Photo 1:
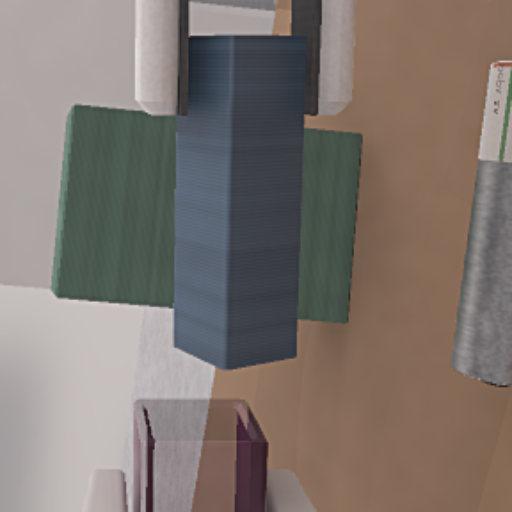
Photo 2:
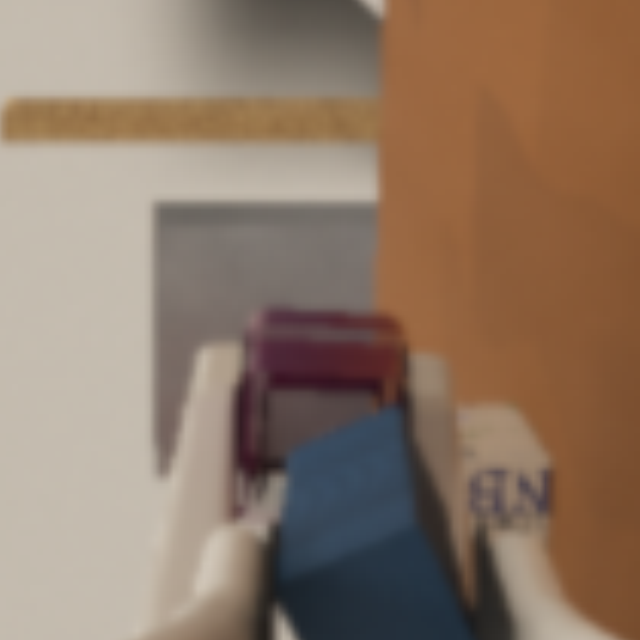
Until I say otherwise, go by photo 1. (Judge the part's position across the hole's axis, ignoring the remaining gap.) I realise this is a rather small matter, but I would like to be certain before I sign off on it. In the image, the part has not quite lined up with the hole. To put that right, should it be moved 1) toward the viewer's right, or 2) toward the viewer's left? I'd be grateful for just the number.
2

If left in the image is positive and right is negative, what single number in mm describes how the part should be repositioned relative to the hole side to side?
+5.3 mm

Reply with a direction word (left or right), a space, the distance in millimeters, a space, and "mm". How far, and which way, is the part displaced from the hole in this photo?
right 5.3 mm
